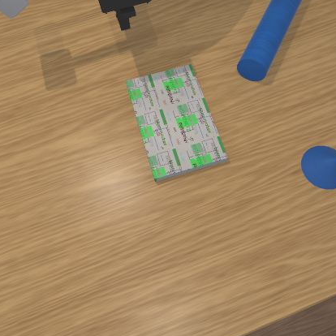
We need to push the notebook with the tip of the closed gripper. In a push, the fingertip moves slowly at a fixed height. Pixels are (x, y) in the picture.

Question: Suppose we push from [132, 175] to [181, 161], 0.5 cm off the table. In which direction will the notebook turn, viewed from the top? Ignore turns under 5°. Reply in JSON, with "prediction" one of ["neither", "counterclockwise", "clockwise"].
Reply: {"prediction": "counterclockwise"}

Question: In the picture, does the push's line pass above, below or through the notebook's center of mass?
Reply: Below it

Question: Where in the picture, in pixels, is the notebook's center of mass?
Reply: [174, 119]
